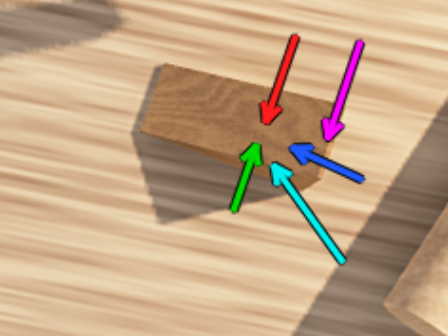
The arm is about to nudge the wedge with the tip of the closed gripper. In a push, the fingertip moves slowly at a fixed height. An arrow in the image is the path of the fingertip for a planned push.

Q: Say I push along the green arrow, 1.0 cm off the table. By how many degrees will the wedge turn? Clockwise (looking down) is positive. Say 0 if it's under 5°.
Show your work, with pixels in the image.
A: The push goes from (233, 209) to (255, 146).
In the image, it goes mostly up.
The center of mass is at (261, 130).
The push's line passes through the center of mass.
Pushing up, through the center of mass, slides it with almost no turn.
Answer: 0
